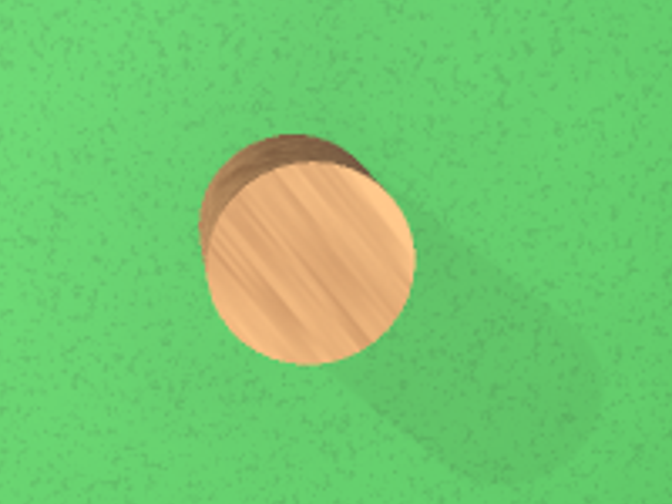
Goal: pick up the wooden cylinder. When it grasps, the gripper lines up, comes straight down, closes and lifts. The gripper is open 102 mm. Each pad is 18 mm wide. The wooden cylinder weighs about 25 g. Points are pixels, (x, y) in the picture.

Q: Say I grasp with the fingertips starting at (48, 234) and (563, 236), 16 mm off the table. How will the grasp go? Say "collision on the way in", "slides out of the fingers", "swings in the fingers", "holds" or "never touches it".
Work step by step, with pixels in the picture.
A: Way in: clear.
The fingers overlap it by 19 mm from their tips.
Width at the pads: 38 mm
Once gripped, the pads press on it head-on.
Weight: about 25 g
Center of mass: (300, 244), 1 mm horizontally from the middle of where it's gripped
The pads can hold that.
Answer: holds
